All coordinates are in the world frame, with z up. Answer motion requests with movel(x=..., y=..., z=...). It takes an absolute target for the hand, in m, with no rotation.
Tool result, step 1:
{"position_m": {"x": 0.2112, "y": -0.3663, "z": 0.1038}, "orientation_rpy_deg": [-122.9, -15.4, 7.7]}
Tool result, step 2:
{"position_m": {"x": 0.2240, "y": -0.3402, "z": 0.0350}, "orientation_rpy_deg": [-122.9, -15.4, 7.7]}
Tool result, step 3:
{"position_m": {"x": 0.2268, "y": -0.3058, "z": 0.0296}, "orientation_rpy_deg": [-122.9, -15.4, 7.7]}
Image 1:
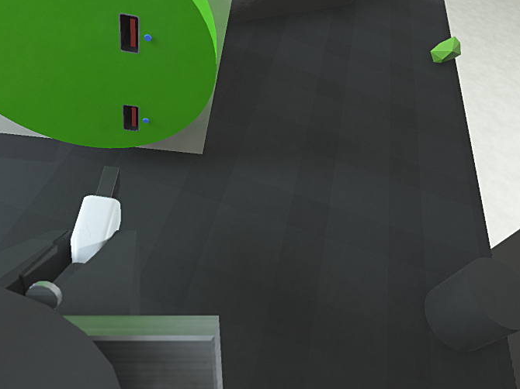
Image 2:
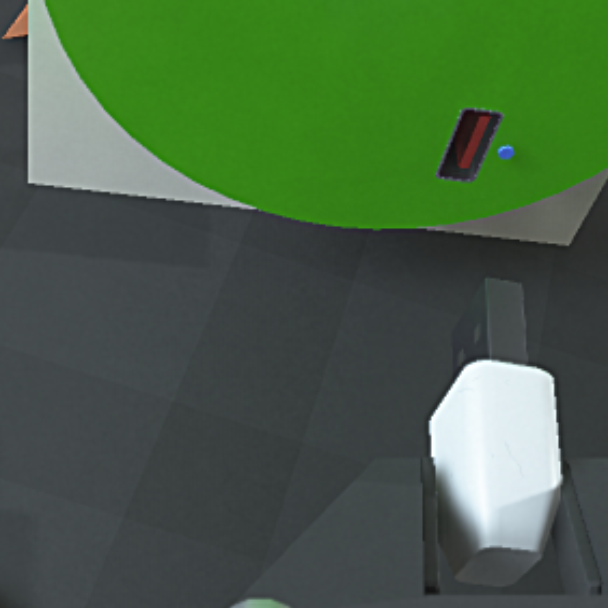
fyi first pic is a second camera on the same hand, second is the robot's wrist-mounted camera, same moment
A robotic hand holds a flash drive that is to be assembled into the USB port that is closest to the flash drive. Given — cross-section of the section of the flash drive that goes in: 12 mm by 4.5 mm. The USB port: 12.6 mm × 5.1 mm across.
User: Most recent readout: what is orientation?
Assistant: [-122.9, -15.4, 7.7]

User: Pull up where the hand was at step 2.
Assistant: {"x": 0.2240, "y": -0.3402, "z": 0.0350}
